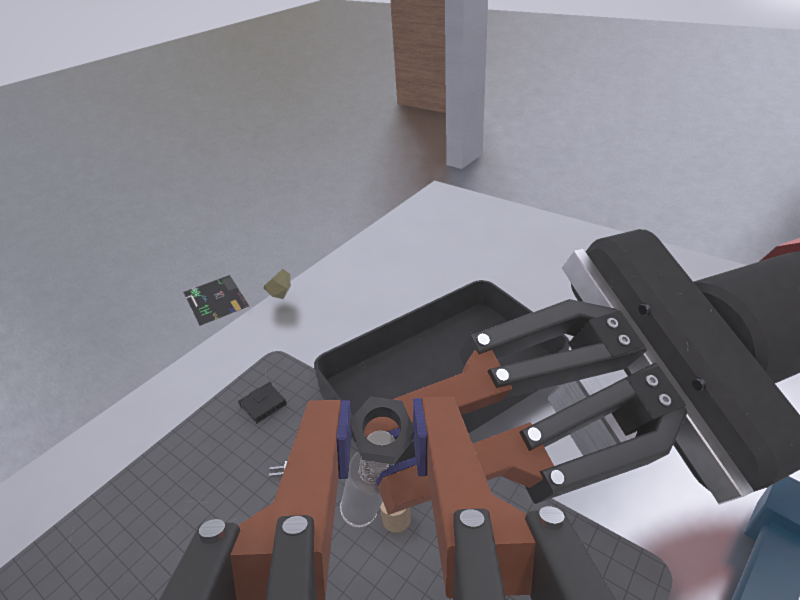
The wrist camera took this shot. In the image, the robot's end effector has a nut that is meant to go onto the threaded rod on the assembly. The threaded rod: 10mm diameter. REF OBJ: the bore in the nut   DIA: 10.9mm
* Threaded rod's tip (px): [380, 446]
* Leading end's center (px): [382, 434]
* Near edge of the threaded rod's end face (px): [375, 461]
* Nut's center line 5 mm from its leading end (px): [382, 429]
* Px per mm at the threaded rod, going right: 3.4
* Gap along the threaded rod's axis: 4.4 mm
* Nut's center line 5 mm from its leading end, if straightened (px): [384, 429]
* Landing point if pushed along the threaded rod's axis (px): [380, 439]
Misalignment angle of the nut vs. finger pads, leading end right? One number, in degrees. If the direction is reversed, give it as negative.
0
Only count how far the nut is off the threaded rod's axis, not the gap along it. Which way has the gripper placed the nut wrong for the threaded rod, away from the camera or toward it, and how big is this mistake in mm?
Away from the camera, 1.8 mm.
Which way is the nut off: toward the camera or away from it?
Away from the camera, 1.8 mm.
